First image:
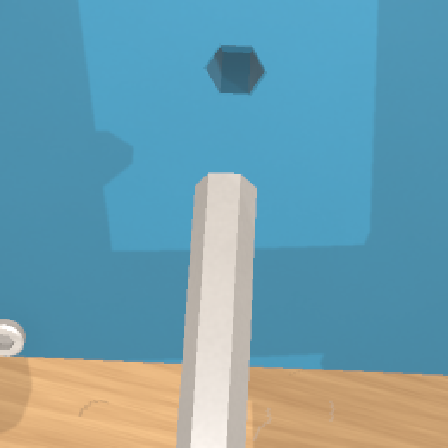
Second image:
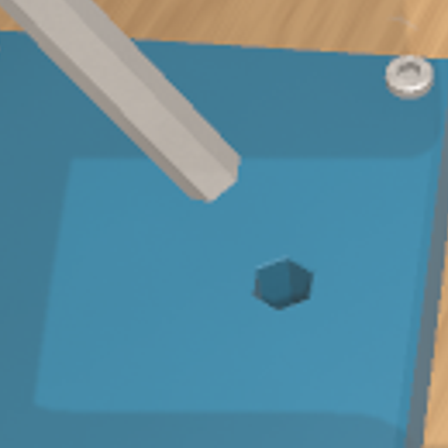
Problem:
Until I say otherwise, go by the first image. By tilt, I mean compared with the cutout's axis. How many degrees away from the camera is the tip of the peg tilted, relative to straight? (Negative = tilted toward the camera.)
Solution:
-29°
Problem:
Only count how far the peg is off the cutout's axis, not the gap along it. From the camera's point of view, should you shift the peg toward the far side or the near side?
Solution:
The near side
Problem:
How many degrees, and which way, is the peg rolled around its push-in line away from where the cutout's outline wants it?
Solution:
3° counterclockwise.
